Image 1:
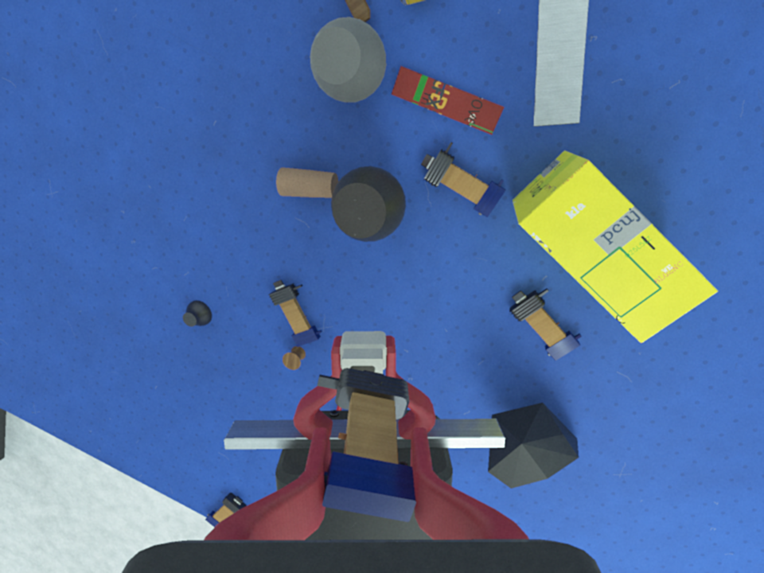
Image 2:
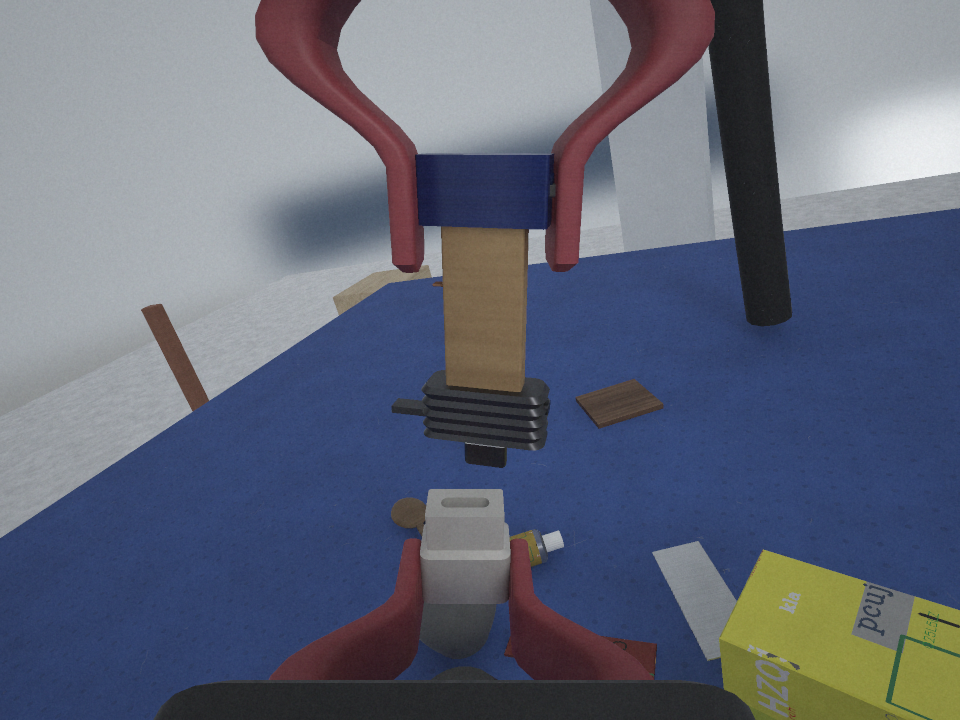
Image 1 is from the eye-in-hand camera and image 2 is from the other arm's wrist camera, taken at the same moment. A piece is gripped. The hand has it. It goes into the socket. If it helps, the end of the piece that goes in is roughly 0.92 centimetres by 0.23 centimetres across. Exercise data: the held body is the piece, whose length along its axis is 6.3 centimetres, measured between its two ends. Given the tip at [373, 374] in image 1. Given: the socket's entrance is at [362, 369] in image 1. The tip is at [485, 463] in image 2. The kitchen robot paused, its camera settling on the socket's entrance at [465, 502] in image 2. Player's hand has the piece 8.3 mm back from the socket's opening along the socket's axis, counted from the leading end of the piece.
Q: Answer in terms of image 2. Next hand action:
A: Roll the piece 13.6 deg anticlockwise, as seen from its back end. Shift the piece 0.4 cm to the left and 0.3 cm toward the viewer. Then guide it straight in.
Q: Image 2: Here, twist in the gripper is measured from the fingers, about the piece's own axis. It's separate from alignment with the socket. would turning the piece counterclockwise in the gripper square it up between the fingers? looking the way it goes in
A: yes
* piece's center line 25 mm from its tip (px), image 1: [371, 413]
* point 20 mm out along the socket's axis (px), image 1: [360, 397]
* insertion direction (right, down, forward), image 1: [-0.01, -0.34, 0.94]
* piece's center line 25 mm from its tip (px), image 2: [485, 356]
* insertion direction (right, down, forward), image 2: [0.00, 0.92, 0.38]
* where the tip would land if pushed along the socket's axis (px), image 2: [485, 494]
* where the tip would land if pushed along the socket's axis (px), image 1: [373, 363]
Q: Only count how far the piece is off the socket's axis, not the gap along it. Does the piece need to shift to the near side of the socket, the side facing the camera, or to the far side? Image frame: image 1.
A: far
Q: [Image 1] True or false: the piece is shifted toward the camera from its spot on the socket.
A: True
